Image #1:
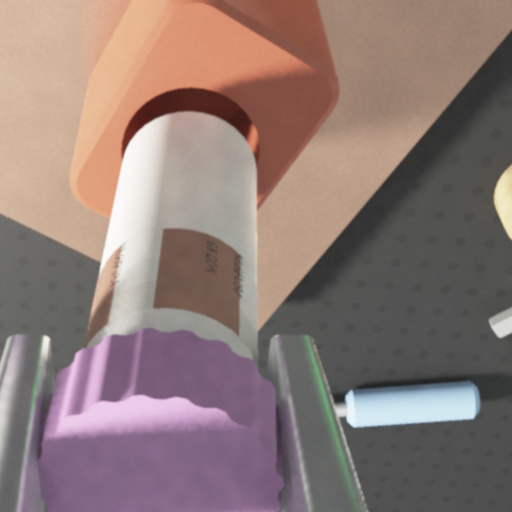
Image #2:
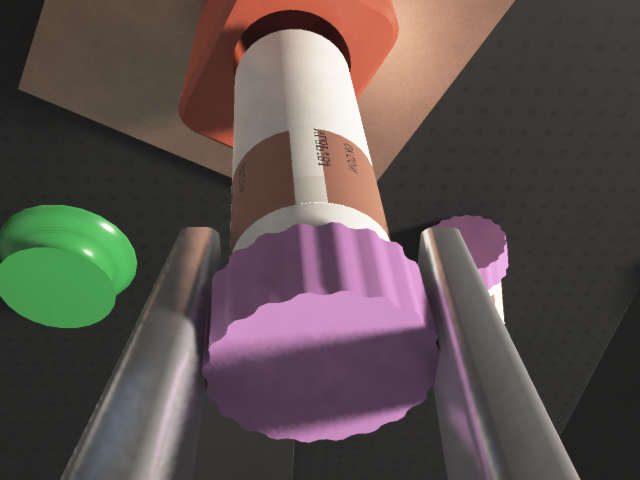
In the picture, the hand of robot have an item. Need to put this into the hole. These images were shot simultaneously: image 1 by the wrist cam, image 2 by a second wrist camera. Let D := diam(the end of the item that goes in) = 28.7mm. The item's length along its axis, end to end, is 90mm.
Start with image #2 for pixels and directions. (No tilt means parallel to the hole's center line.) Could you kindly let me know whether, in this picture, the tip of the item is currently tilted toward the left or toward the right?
The tip is tilted toward the left.
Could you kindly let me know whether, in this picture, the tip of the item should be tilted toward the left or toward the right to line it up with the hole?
The tip should be tilted toward the right.
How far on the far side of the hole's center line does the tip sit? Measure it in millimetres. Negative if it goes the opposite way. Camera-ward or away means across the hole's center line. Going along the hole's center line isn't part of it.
0
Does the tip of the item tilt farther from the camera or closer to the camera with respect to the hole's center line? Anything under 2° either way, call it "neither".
neither
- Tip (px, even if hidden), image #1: [189, 172]
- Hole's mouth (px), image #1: [190, 153]
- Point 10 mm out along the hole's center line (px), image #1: [189, 175]
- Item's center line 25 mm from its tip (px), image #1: [183, 236]
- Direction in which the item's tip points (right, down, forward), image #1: [0.08, -0.67, 0.74]
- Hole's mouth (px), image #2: [292, 67]
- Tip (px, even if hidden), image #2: [292, 82]
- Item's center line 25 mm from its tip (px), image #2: [298, 136]
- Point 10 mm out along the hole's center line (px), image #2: [292, 86]
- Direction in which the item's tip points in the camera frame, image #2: [-0.08, -0.66, 0.75]
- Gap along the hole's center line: 8 mm
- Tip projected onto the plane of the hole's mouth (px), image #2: [292, 67]
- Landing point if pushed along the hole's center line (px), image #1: [189, 153]
